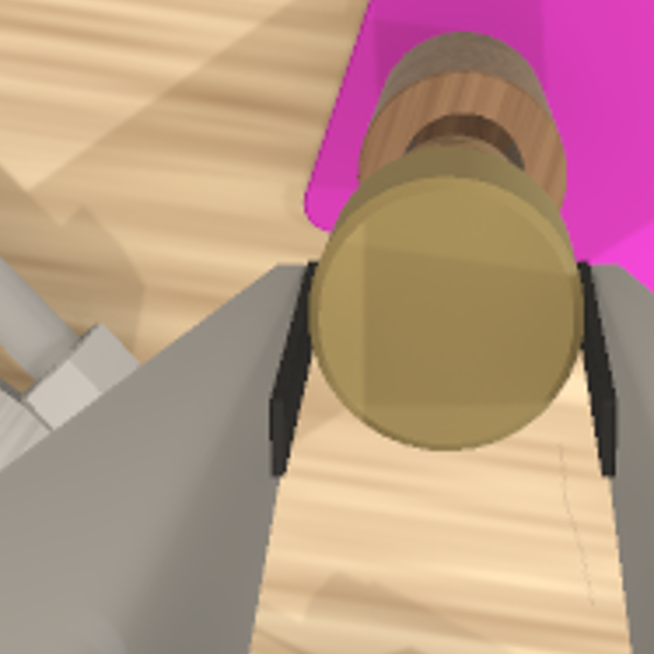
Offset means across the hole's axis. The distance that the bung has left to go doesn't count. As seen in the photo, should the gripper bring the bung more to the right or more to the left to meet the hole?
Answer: It should bring it more to the right.
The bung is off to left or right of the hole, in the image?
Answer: Left
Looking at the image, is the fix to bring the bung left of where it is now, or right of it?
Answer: The fix is to bring it right.
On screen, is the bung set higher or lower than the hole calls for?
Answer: higher
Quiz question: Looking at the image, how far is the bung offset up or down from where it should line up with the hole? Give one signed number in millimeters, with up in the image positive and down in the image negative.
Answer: +3.4 mm
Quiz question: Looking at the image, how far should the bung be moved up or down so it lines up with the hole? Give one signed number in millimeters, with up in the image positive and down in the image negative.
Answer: -3.4 mm
